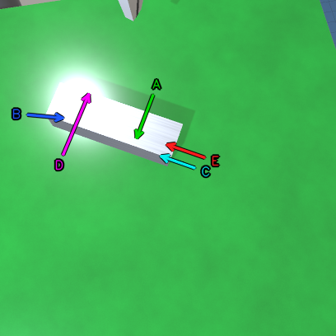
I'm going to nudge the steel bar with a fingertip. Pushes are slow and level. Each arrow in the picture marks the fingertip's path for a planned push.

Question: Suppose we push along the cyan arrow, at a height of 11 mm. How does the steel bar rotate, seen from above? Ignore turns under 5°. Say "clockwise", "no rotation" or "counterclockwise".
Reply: no rotation
